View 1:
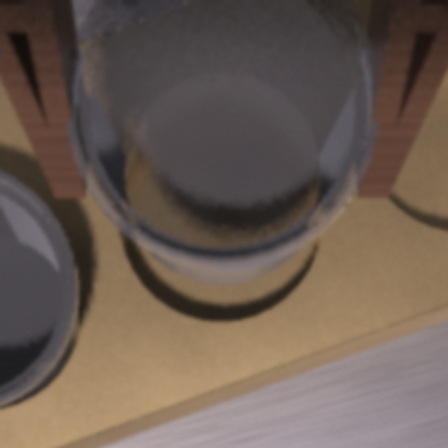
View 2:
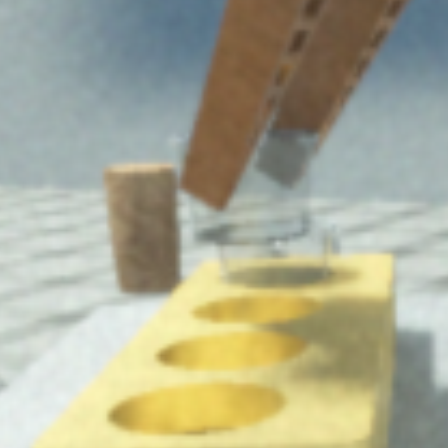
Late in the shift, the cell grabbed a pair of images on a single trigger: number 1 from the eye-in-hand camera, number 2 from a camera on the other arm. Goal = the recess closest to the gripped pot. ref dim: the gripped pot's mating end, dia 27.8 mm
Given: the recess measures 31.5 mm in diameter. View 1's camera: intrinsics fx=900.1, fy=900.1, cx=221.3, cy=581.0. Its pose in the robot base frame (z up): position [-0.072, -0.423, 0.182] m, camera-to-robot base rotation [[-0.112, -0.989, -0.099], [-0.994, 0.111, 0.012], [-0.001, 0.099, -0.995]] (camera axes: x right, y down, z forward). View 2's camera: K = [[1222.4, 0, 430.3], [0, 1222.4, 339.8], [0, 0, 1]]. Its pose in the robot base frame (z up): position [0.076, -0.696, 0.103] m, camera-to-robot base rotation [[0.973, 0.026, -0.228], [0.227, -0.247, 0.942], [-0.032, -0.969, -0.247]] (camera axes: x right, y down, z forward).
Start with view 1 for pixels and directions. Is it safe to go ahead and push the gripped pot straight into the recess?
Yes. It's lined up and straight, so slide it straight in.
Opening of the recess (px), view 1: (221, 217)
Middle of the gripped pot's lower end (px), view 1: (222, 177)
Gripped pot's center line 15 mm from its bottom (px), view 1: (222, 133)
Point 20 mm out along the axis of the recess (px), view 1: (220, 171)
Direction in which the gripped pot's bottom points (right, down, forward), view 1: [0.00, -0.10, 1.00]
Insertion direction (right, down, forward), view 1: [0.00, -0.10, 1.00]
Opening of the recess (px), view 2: (257, 308)
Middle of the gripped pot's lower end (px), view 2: (251, 234)
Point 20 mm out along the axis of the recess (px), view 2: (251, 225)
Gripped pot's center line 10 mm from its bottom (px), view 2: (248, 192)
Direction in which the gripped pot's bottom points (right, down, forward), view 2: [0.03, 0.97, 0.25]
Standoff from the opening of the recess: 17.8 mm
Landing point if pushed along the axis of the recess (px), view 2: (256, 308)
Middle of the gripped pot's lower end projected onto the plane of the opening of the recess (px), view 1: (222, 217)

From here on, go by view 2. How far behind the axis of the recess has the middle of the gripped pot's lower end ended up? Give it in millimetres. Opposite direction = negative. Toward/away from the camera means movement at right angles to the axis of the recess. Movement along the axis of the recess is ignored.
-0.2

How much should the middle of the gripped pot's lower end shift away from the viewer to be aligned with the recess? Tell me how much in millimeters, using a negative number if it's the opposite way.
0.2

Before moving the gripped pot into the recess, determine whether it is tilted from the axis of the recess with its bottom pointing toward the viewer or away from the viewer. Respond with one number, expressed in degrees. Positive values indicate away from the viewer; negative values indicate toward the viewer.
0
